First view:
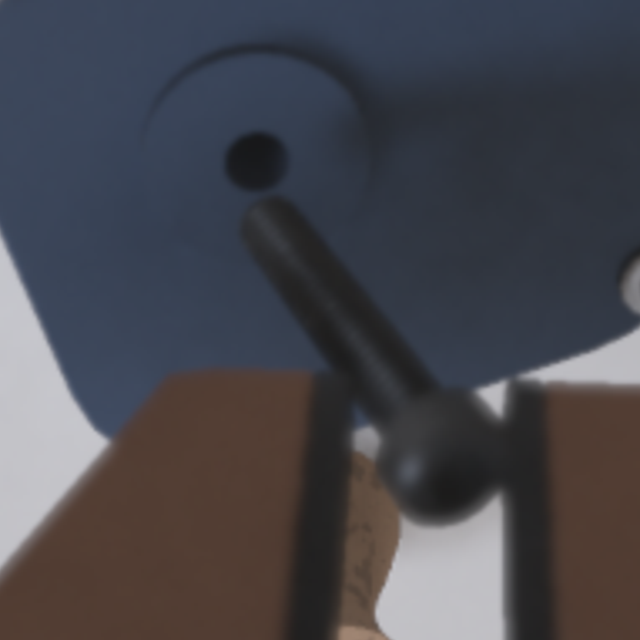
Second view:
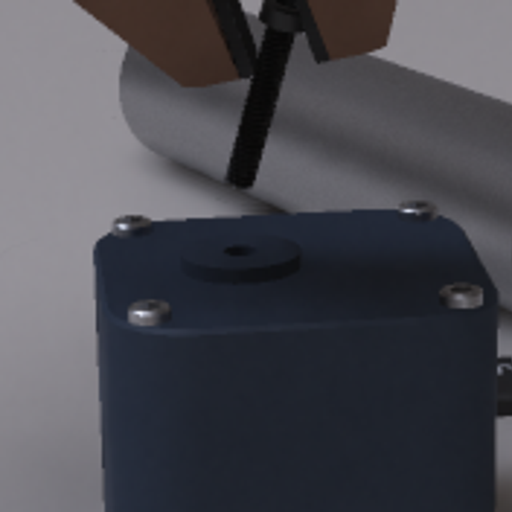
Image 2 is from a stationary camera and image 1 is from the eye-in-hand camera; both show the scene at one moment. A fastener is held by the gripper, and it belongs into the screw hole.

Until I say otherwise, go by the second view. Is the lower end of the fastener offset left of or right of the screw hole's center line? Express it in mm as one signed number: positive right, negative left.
0.0
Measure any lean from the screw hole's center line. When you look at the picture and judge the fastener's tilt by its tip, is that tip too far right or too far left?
The tip is too far left.
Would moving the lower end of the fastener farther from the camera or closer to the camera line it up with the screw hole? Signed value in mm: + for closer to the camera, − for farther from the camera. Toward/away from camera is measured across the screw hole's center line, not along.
0.0
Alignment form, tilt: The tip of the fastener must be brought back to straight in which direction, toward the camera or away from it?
The tip must be brought back 8° toward the camera.
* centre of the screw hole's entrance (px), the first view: x=257, y=162
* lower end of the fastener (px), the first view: x=267, y=222
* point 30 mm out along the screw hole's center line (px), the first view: x=304, y=430
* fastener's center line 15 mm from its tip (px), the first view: x=374, y=363
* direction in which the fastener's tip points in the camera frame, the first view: [-0.45, -0.39, 0.81]
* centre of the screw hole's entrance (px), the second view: x=240, y=250
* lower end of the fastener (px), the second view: x=238, y=182
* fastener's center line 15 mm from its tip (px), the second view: x=269, y=72
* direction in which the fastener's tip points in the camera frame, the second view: [-0.23, 0.81, 0.54]
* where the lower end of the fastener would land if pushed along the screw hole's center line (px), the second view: x=240, y=250
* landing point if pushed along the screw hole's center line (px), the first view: x=257, y=162
